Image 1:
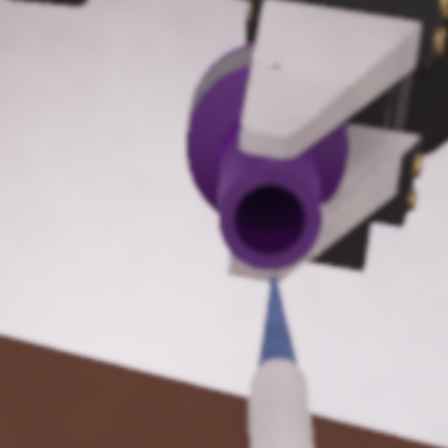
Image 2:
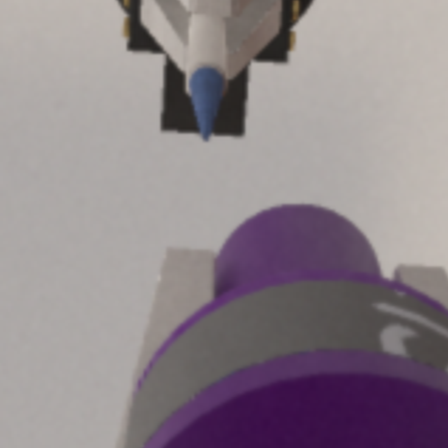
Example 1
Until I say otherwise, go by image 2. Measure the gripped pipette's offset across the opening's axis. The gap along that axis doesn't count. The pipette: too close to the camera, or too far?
Too close
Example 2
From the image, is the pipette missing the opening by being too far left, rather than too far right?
Yes
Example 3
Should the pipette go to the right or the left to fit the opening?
It should go to the right.
